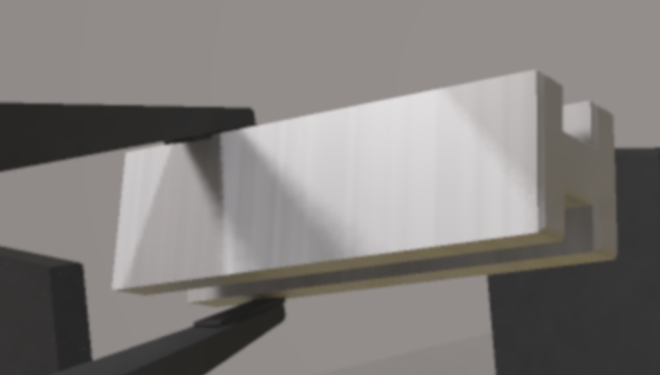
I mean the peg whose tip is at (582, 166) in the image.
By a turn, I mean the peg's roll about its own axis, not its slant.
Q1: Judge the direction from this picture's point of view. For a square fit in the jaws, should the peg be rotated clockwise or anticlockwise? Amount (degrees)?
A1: anticlockwise, 22 degrees
